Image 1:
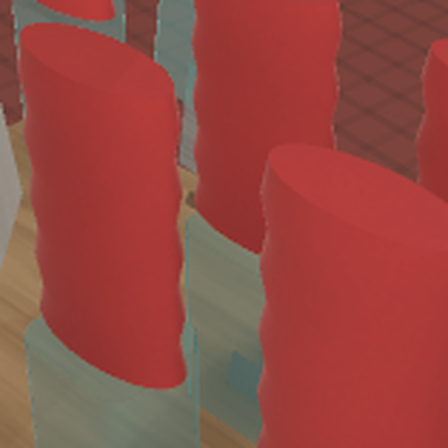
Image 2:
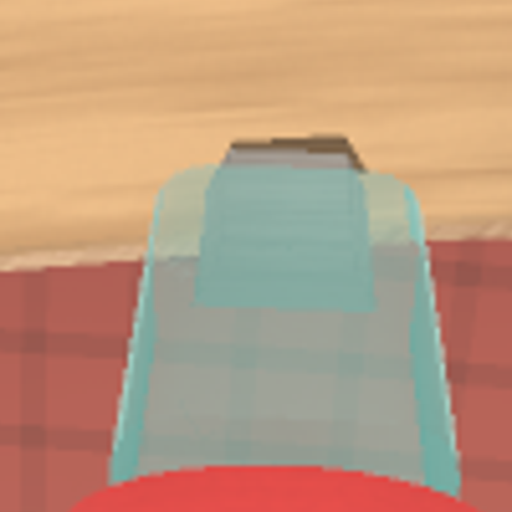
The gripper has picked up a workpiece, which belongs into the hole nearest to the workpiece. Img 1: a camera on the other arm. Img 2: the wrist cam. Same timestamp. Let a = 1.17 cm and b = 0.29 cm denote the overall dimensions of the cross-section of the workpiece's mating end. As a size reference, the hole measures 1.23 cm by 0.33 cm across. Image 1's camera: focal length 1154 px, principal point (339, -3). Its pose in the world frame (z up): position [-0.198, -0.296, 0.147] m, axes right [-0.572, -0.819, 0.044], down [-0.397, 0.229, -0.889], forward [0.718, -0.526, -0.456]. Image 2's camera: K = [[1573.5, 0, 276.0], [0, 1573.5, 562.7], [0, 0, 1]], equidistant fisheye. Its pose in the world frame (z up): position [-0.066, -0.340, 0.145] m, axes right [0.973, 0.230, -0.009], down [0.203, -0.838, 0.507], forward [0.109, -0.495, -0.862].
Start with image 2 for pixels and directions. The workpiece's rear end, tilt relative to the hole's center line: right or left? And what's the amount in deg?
0°
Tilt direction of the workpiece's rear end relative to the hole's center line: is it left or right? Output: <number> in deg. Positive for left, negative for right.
0
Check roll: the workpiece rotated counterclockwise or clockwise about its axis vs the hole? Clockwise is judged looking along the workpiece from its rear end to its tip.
Clockwise
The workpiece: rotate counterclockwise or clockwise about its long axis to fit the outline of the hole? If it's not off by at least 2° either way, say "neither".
Counterclockwise
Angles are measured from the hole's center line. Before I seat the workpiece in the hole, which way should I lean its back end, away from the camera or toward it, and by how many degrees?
Toward the camera, by 8 degrees.
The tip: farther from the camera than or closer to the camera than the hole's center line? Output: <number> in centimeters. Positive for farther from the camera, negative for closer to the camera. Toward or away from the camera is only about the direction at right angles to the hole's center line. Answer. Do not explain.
-0.17
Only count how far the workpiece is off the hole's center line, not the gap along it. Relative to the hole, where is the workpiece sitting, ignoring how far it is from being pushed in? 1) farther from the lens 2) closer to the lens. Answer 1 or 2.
2
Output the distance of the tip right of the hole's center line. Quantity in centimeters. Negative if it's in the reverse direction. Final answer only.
-0.02
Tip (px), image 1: (202, 171)
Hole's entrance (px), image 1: (209, 209)
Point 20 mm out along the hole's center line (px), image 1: (208, 110)
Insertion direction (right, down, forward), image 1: [-0.04, 0.89, 0.46]
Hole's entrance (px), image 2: (289, 158)
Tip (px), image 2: (287, 168)
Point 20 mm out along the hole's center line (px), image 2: (289, 237)
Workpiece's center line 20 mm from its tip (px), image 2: (285, 299)
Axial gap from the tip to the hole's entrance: 0.88 cm
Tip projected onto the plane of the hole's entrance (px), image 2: (287, 137)
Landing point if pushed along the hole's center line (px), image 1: (202, 214)
